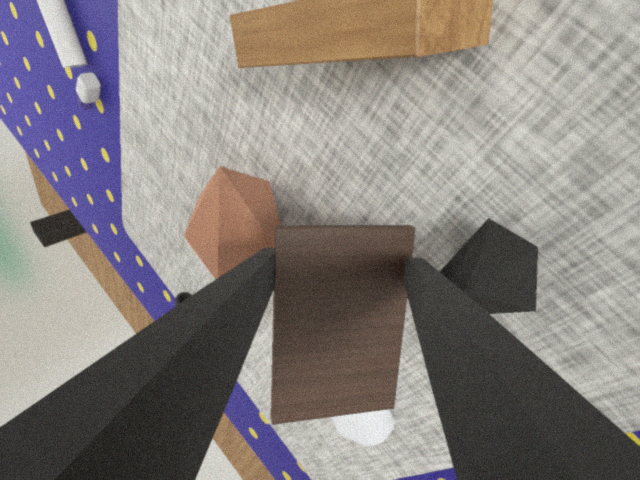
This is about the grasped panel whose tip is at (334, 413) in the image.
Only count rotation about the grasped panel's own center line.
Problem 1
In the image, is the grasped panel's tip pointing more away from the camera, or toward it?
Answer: away
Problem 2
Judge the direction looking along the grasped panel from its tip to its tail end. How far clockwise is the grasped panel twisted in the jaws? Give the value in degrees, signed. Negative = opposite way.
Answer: +18.3
